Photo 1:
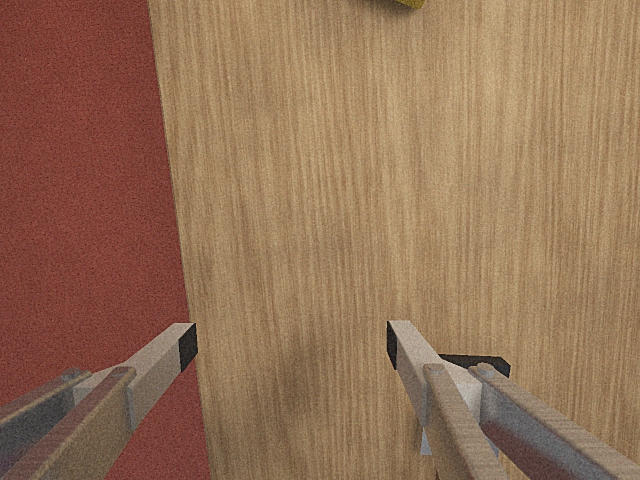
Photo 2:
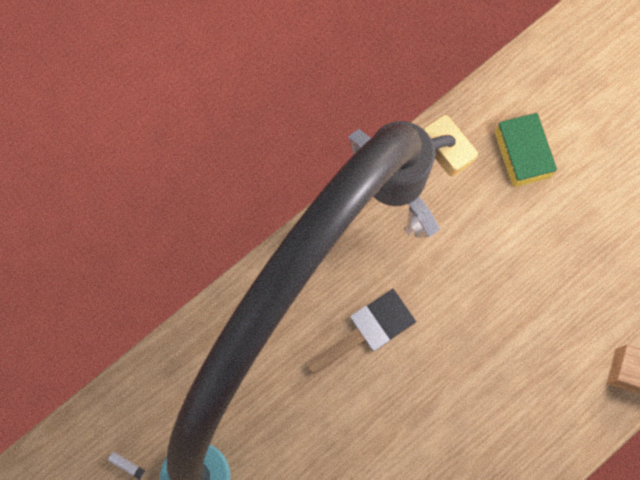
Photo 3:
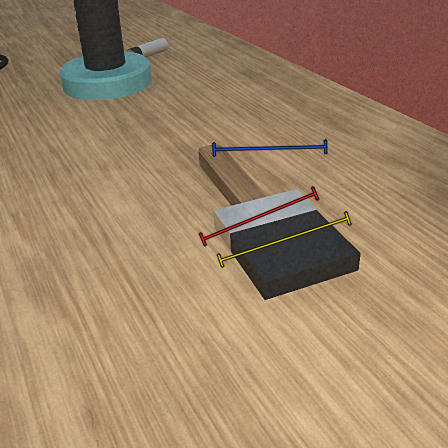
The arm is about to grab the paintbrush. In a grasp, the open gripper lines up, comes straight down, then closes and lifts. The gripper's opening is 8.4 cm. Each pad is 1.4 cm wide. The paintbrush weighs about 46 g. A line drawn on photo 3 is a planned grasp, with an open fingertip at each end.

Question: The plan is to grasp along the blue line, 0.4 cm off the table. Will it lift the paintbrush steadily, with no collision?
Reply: No

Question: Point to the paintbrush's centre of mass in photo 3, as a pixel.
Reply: (262, 216)
